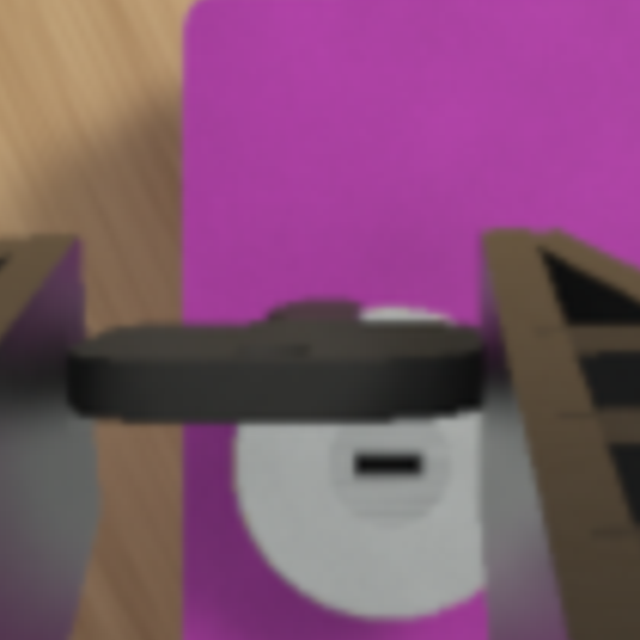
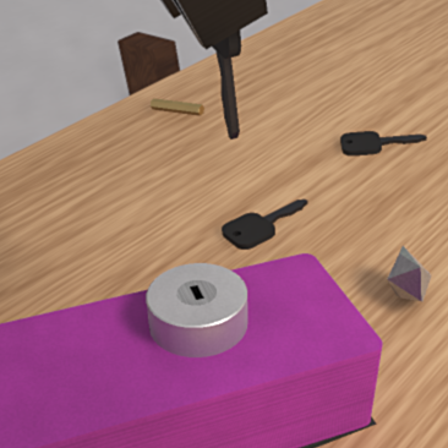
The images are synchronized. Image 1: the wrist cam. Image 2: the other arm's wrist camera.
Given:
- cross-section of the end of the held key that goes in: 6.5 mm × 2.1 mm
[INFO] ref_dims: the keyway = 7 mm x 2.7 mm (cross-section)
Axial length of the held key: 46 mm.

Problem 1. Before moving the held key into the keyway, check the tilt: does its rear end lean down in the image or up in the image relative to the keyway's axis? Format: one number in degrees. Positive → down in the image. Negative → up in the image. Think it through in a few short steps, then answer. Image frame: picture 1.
Tip at [318, 313]
30 mm back along its center line: [289, 356]
If it were straight, that would be at [293, 305]
The difference has a component of 50.5 px down in the image
At about 17.56 px/mm, that's 50.5 / 17.56 = 2.9 mm
Its rear end leans asin(2.9 / 30) = 6° that way, so its tip points up in the image
=> 6

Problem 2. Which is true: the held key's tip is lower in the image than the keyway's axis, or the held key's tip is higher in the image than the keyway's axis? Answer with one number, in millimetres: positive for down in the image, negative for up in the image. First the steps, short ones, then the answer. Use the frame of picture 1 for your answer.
Tip at [318, 313], keyway at [389, 464]
Gap along the axis ≈ 47.7 mm
Pushed straight in, it lands at [341, 319]
Its miss has a component of 145.7 px up in the image
Scale that way ≈ 10.01 px/mm
Offset = 145.7 / 10.01 = 14.6 mm
=> -14.6

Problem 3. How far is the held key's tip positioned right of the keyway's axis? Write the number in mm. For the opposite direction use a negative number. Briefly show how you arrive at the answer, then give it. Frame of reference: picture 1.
Tip at [318, 313], keyway at [389, 464]
Gap along the axis ≈ 47.7 mm
Pushed straight in, it lands at [341, 319]
Its miss has a component of 48.0 px left
Scale that way ≈ 9.99 px/mm
Offset = 48.0 / 9.99 = 4.8 mm
=> -4.8
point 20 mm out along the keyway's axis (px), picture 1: [388, 480]
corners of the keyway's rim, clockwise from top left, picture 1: [354, 451], [424, 451], [425, 477], [355, 478]
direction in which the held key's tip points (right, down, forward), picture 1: [0.06, 0.09, 0.99]
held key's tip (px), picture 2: [233, 137]
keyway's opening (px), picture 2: [196, 292]
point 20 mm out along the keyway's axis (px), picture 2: [193, 239]
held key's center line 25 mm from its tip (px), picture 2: [222, 49]
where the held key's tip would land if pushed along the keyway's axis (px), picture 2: [235, 273]

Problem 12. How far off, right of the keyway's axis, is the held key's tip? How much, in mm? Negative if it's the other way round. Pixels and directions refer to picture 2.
12.5

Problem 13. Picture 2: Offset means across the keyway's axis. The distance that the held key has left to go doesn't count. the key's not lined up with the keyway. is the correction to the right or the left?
to the left

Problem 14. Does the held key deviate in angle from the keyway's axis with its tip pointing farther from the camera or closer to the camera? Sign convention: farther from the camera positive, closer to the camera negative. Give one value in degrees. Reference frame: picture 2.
1

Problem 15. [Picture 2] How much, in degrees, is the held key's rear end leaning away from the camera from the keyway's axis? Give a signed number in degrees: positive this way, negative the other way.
-1
